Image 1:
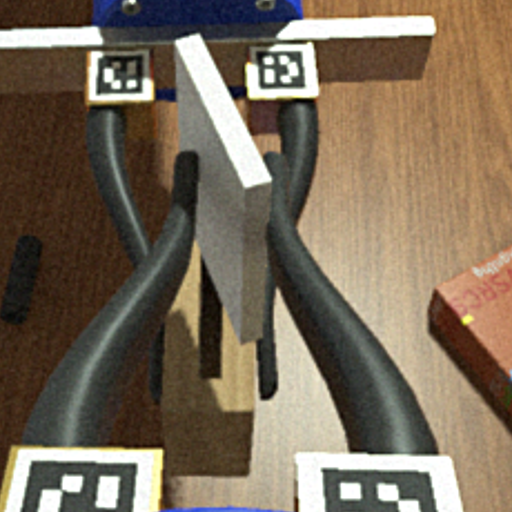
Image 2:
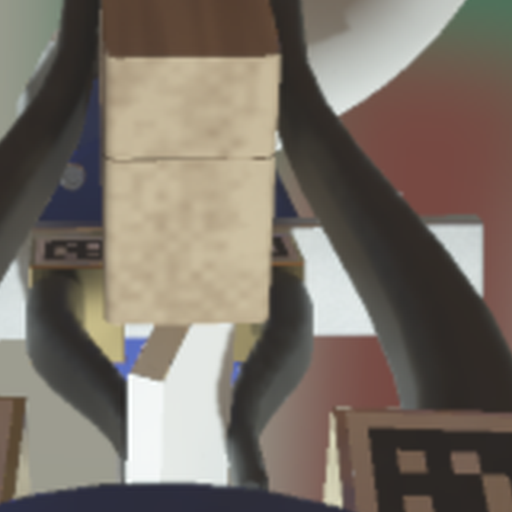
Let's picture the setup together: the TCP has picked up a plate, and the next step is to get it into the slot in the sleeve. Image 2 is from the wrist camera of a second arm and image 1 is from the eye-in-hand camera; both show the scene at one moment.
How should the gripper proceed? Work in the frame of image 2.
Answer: Roll the plate 22° clockwise, as seen from its back end. Shift the plate 1.8 mm to the left and 1.1 mm nearer to the camera. Then guide it straight in.
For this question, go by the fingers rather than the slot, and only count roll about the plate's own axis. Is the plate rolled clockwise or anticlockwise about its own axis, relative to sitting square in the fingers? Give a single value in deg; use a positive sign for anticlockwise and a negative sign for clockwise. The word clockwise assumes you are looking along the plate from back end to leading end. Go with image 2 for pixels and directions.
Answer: 22
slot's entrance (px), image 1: (210, 304)
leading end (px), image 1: (220, 271)
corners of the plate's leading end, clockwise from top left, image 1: (182, 210), (202, 203), (262, 338), (240, 346)
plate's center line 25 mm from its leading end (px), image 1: (220, 200)
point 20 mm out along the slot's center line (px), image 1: (211, 253)
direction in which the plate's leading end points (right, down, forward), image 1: [0.02, 0.66, 0.75]
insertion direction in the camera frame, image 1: [0.00, 0.66, 0.75]
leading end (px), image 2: (188, 293)
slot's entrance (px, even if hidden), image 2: (175, 199)
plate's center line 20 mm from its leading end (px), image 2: (183, 416)
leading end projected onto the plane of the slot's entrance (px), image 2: (190, 194)
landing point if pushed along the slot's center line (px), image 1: (220, 308)
